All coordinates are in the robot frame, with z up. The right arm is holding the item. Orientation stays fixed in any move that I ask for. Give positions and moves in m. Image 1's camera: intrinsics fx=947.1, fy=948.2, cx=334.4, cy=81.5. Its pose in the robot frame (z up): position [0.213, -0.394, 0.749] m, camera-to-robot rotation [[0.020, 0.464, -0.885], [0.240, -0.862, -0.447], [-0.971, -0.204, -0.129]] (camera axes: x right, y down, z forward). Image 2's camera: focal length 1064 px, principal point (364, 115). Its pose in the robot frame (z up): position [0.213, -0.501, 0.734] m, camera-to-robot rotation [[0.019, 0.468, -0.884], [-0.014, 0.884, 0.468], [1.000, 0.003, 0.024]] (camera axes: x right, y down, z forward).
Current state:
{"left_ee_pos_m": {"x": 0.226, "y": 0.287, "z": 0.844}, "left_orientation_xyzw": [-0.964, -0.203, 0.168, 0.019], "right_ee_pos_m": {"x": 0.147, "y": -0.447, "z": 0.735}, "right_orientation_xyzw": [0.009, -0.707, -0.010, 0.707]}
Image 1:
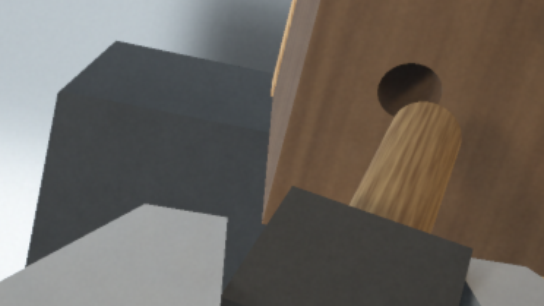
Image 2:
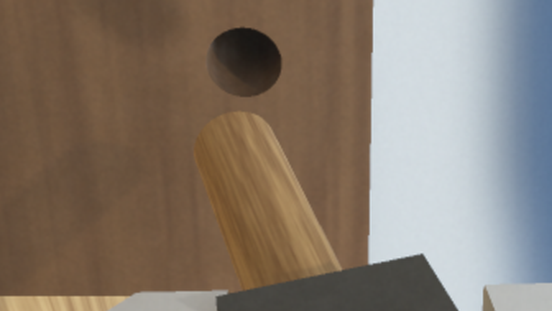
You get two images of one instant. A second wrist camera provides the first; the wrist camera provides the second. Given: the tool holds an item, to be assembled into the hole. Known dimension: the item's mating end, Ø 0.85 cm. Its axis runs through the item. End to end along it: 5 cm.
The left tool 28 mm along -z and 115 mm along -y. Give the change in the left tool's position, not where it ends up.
{"x": 0.000, "y": -0.115, "z": -0.028}
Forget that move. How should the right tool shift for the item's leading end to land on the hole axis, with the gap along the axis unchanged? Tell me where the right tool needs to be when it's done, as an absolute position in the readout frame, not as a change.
{"x": 0.147, "y": -0.450, "z": 0.735}
